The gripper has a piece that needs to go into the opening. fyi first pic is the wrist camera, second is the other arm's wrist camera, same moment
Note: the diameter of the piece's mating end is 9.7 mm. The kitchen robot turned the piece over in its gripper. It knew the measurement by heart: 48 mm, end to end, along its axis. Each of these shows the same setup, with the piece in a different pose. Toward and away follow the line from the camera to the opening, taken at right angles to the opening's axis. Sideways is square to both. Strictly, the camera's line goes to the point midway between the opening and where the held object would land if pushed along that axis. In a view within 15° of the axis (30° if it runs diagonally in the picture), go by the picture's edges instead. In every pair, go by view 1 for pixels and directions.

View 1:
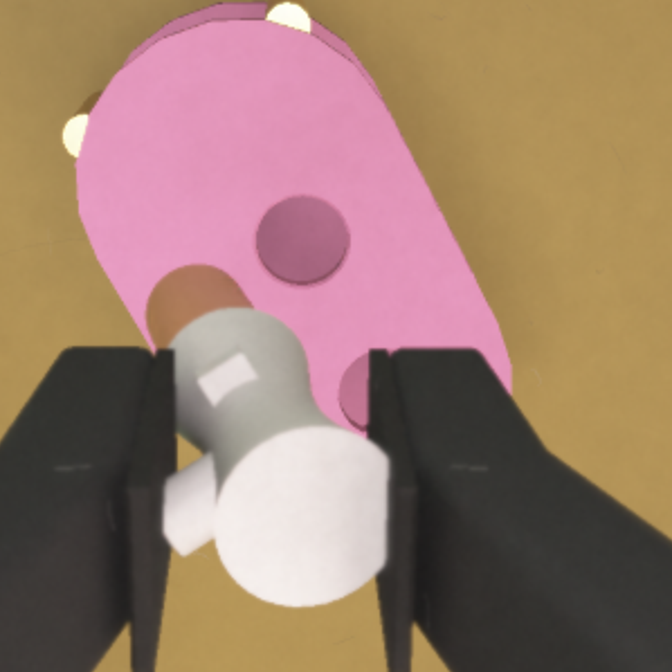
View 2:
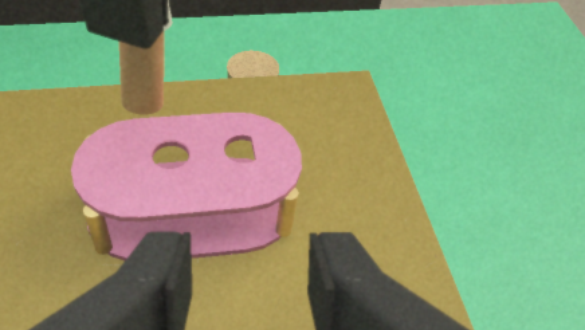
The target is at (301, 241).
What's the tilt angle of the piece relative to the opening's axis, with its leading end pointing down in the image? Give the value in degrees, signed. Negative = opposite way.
0
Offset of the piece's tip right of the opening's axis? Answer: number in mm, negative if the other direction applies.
-10.7
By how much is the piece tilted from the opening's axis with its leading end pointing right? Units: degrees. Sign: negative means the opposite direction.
-12

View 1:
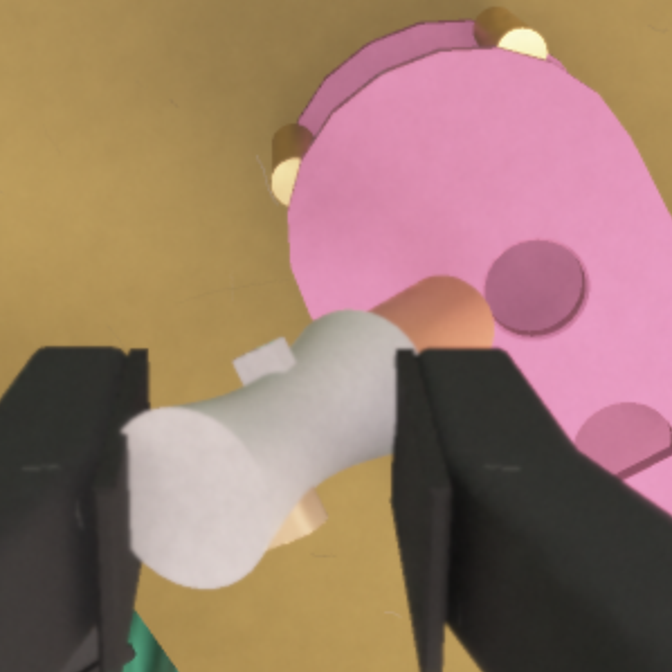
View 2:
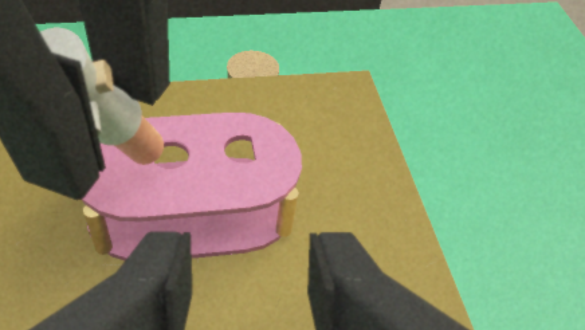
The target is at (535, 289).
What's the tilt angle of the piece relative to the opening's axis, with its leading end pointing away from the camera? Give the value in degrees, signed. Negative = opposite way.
15
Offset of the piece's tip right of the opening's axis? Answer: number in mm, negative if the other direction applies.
-9.2
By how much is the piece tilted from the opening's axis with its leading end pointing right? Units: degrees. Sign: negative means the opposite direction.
24

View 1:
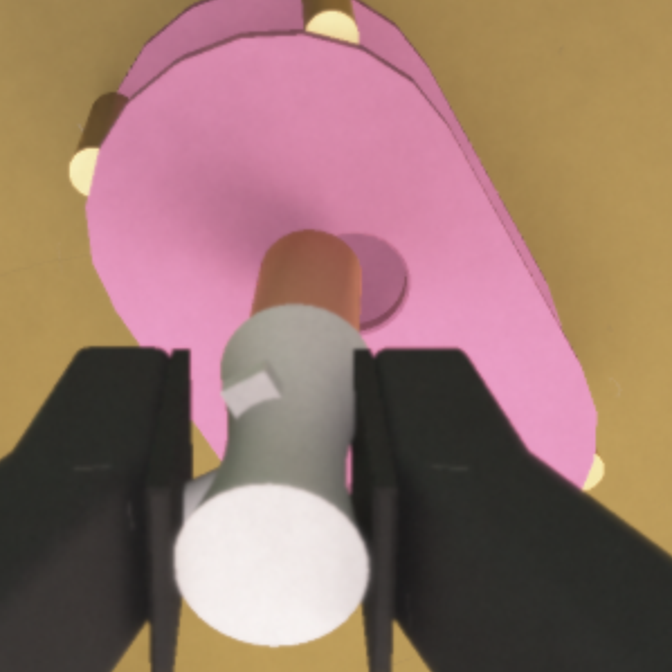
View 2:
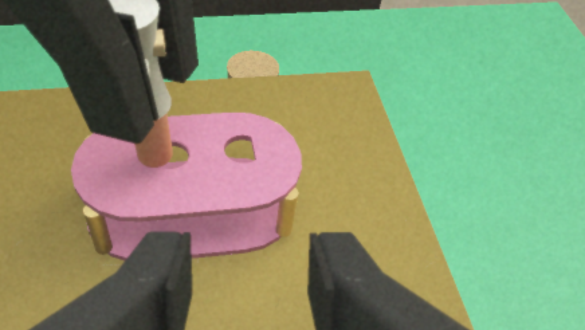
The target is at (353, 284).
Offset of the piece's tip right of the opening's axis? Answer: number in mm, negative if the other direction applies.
-4.0
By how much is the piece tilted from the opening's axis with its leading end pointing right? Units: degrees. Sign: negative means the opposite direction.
5

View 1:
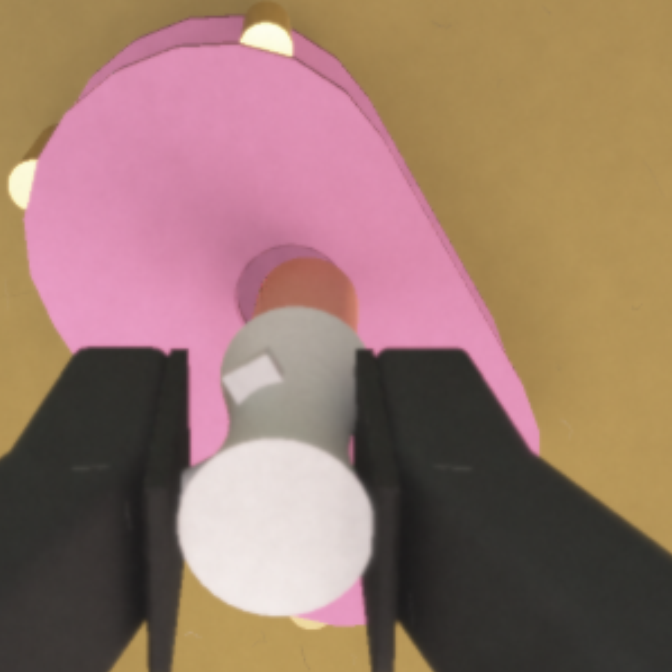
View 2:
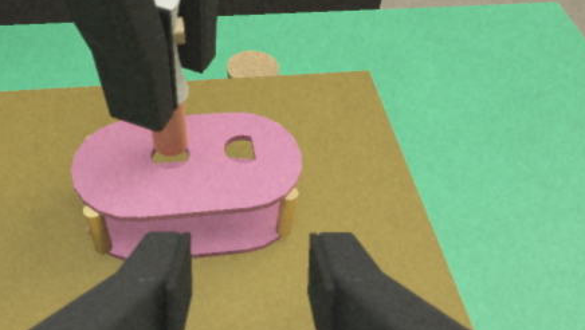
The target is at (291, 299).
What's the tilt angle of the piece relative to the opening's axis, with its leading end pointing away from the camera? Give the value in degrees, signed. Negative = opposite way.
0
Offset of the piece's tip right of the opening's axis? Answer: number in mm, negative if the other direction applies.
1.6
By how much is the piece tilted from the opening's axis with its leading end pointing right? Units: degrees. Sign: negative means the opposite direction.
4

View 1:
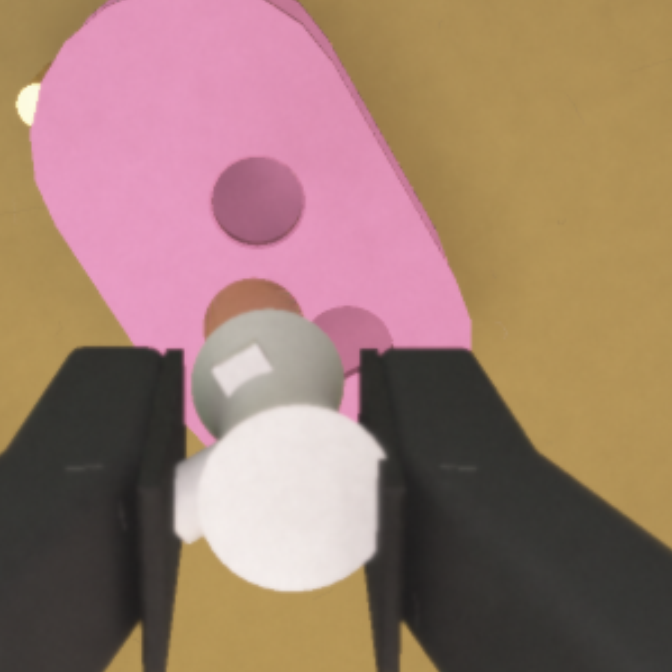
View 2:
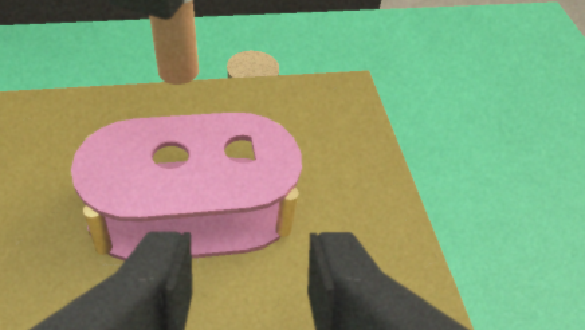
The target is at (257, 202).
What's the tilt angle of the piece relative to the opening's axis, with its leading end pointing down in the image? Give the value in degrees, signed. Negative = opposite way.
5
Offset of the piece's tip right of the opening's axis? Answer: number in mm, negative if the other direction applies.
-0.1
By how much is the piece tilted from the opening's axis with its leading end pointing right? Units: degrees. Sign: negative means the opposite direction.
-4

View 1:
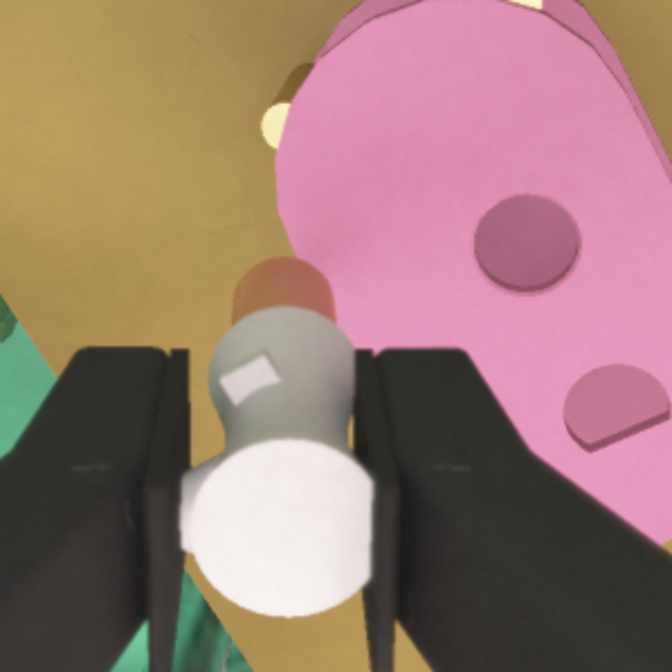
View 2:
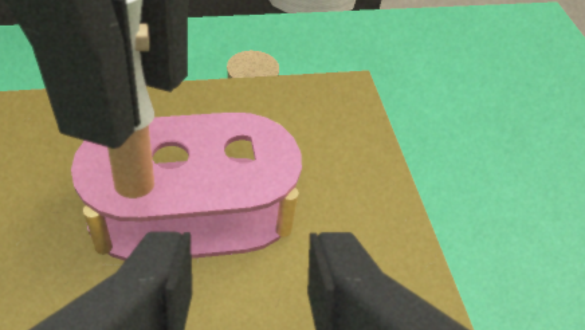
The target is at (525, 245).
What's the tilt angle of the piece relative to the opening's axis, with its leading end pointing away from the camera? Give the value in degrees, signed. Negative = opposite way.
5
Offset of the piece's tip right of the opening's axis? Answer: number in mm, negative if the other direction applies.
-22.2
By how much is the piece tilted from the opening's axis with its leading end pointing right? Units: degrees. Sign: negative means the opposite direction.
-8
